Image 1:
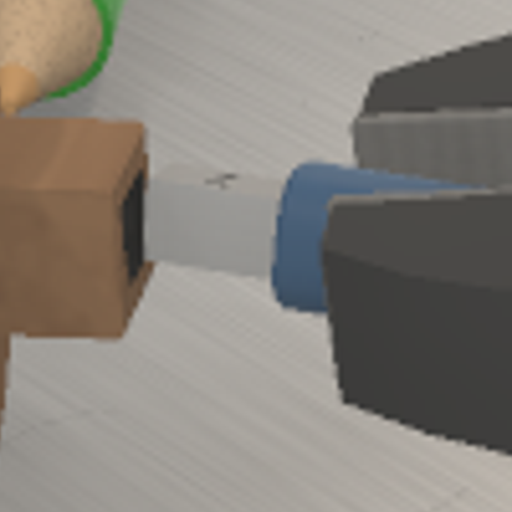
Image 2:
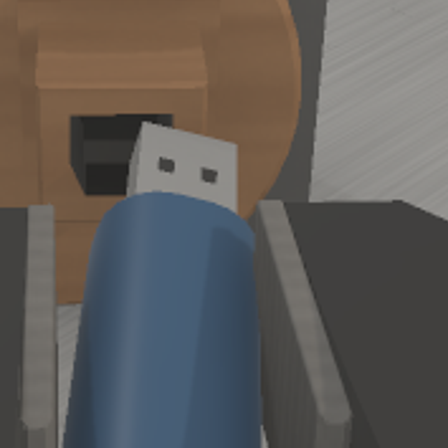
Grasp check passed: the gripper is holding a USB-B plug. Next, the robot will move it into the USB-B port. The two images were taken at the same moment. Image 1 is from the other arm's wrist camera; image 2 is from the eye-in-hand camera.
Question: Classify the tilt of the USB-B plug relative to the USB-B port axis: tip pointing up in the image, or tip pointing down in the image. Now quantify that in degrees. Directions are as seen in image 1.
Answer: 7° up

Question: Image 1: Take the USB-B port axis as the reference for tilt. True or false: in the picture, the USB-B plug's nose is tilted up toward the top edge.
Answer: True

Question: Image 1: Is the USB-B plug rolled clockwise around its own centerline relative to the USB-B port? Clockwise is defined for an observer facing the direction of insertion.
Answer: Yes

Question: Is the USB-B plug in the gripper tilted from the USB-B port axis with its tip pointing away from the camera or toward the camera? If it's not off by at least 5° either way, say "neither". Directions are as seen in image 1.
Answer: neither

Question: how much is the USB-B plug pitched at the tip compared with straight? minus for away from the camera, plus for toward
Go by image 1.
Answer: -2°

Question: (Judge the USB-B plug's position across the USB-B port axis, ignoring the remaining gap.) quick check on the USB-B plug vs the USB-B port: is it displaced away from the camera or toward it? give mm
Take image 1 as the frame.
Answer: away from the camera, 4.6 mm
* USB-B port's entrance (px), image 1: [134, 229]
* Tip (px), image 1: [154, 211]
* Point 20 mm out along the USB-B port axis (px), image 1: [368, 237]
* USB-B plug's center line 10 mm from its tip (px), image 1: [267, 229]
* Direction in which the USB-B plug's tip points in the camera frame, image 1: [-0.98, -0.17, 0.09]
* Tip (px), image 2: [177, 165]
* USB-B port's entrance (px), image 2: [121, 156]
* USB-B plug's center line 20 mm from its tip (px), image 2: [168, 323]
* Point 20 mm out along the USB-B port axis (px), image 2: [126, 292]
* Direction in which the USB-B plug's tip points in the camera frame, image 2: [0.11, -0.59, 0.80]
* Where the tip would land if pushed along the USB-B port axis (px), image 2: [177, 161]
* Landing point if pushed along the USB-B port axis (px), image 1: [146, 211]

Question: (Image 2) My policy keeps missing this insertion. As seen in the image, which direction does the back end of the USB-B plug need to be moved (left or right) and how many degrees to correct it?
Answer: Right, 5 degrees
